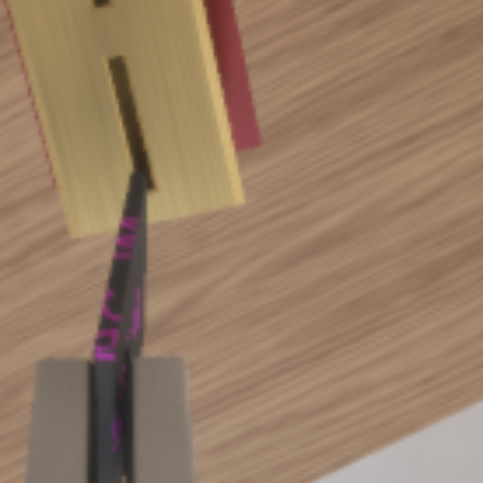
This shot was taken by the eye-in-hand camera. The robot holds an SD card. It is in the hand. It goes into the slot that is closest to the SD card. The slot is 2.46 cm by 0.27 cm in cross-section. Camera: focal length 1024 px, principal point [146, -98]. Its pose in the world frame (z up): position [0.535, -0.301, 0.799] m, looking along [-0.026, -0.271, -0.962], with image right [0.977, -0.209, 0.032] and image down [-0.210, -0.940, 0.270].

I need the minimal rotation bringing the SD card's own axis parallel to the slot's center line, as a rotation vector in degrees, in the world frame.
[0, 8, 0]

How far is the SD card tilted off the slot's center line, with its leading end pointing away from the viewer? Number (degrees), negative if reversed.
-1

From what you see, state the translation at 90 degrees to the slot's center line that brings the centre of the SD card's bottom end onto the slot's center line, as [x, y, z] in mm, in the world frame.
[-0.1, 1.6, 0.0]

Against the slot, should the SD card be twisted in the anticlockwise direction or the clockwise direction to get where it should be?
anticlockwise

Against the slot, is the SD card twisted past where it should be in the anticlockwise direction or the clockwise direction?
clockwise

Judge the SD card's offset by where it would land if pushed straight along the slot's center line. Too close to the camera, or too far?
Too far.

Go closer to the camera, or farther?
Closer.

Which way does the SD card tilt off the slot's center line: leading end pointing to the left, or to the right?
right

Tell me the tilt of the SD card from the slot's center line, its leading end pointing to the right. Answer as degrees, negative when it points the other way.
+8
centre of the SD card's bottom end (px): [138, 250]
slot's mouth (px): [131, 126]
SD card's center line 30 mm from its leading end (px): [107, 427]
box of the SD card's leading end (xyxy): [130, 170, 147, 326]
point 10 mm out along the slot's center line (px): [132, 158]
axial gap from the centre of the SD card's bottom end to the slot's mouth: 31.3 mm
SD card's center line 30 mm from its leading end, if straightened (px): [145, 422]
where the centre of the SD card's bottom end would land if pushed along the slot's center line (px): [133, 135]
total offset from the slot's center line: 1.6 mm
